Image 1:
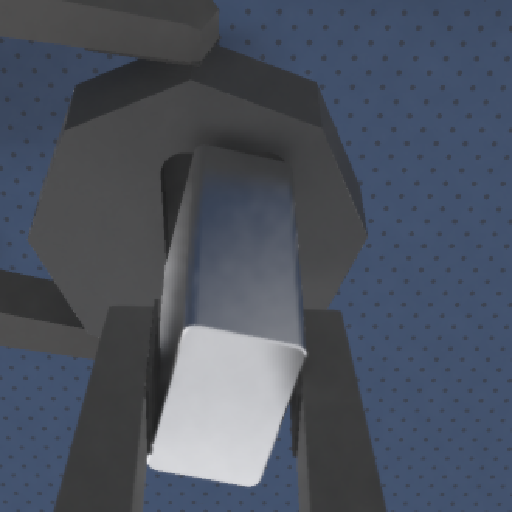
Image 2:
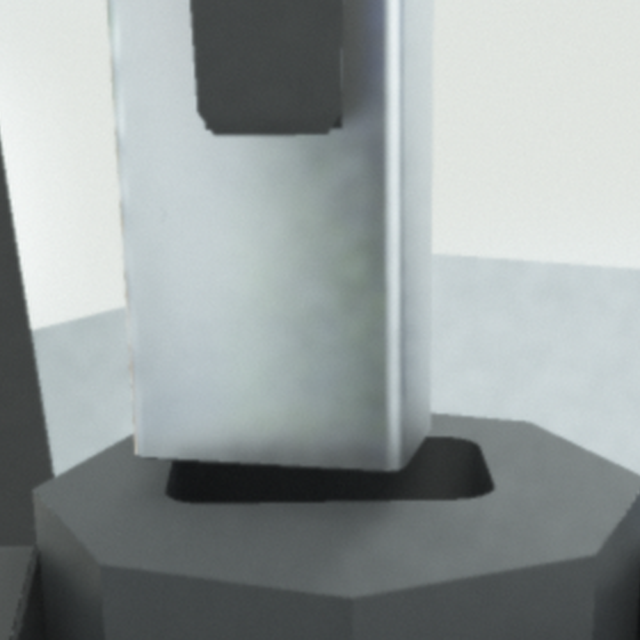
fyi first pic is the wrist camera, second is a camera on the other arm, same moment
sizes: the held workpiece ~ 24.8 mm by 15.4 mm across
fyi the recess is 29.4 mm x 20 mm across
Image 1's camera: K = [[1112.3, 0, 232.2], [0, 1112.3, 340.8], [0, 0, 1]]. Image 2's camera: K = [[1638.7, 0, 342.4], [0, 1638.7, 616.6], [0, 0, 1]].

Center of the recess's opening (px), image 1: x=226, y=232
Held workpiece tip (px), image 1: x=226, y=220
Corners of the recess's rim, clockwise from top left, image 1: x=159, y=152, x=289, y=151, x=286, y=305, x=169, y=306
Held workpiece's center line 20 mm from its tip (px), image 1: x=225, y=294
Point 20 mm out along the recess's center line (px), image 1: x=224, y=306
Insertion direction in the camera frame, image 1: [0.01, -0.62, 0.78]
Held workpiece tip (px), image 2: x=286, y=442
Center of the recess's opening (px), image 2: x=328, y=468
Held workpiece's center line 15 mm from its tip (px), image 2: x=281, y=278
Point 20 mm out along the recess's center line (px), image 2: x=326, y=250
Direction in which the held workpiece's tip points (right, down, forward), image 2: [0.01, 0.93, 0.38]
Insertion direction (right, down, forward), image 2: [0.01, 0.92, 0.38]
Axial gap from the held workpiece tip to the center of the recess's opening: 2 mm
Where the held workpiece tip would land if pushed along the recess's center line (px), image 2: x=286, y=468
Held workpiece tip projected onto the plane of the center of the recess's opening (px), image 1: x=227, y=212

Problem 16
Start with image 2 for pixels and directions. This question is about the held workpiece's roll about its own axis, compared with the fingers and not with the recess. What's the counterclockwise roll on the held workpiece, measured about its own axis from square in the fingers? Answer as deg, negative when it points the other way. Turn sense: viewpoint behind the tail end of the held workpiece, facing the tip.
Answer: -13

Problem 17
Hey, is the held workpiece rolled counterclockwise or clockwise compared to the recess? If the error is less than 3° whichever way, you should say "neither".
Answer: Clockwise

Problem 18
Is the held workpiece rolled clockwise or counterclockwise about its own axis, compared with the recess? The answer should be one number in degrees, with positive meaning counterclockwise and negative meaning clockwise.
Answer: -15

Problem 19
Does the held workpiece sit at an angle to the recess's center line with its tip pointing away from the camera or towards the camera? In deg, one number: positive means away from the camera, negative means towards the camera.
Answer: 0

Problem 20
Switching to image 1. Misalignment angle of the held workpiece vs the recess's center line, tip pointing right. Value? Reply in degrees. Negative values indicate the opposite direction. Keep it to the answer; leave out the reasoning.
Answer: 0

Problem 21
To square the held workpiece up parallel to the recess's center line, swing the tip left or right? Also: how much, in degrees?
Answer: 0°
